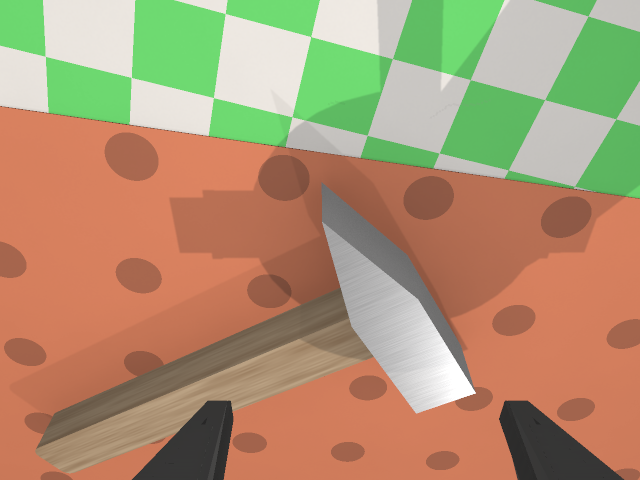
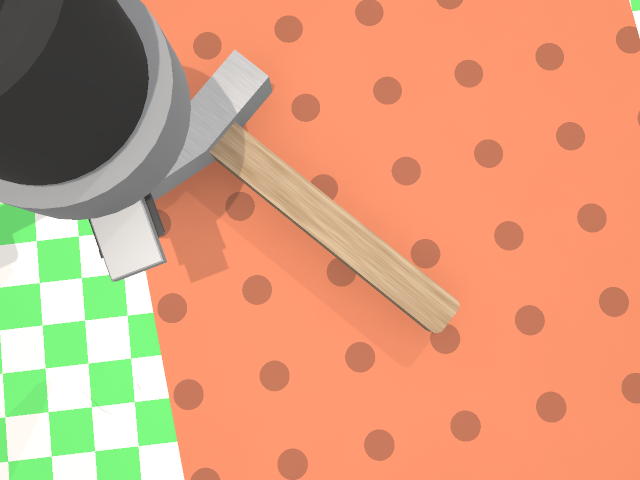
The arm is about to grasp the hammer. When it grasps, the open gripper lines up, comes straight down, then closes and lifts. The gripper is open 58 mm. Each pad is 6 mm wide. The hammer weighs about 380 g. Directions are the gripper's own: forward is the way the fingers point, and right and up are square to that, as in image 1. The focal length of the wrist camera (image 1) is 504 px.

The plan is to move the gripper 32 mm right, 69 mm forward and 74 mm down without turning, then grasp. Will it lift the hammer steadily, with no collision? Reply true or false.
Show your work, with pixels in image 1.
Open fingertips: [351, 383] and [492, 383]
Their height above the table: 9 mm
Way in: clear.
The fingers overlap it by 15 mm from their tips.
They meet a corner or a slope.
That's too steep for friction to hold.
Answer: false

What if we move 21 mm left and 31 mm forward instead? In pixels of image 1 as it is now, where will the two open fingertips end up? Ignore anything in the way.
[169, 311] and [387, 311]

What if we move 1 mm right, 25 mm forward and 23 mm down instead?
[255, 388] and [460, 388]

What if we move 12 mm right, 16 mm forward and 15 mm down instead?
[291, 394] and [516, 394]

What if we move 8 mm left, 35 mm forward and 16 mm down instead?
[227, 344] and [427, 344]

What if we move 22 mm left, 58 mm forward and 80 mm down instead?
[218, 414] and [363, 413]

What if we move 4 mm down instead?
[234, 422] and [497, 422]
